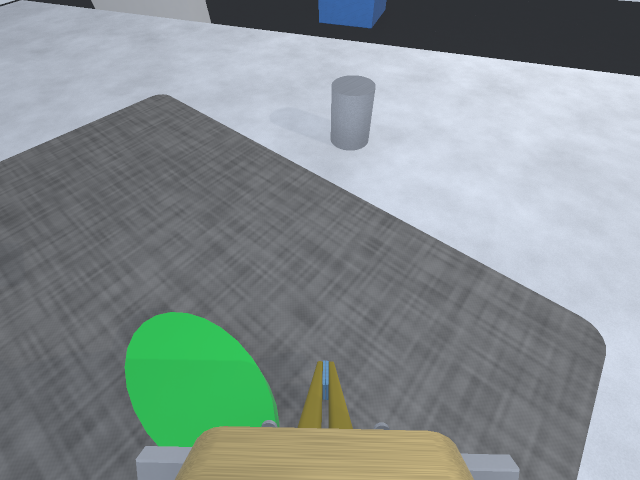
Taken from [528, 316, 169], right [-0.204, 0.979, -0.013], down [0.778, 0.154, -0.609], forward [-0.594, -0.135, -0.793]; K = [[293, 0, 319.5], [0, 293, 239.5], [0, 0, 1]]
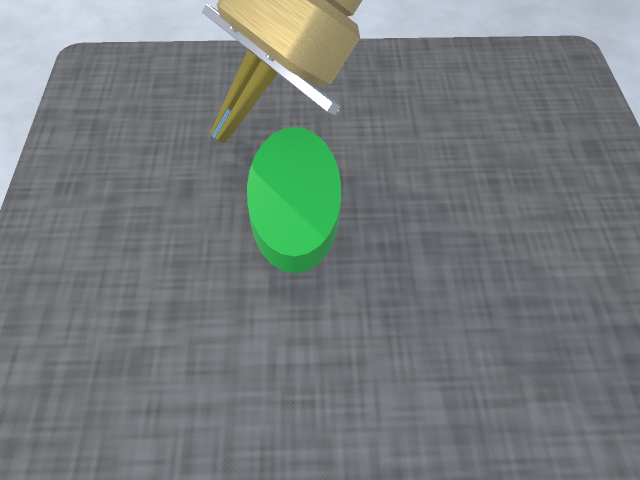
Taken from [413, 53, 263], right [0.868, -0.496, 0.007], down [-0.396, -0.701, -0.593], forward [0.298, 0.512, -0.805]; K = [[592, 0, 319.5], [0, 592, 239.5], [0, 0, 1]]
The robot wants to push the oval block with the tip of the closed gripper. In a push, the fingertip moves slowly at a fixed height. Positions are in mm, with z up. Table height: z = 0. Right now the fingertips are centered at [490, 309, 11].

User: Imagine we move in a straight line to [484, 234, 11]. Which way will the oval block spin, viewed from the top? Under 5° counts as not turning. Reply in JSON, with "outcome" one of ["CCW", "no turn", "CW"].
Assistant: {"outcome": "CCW"}
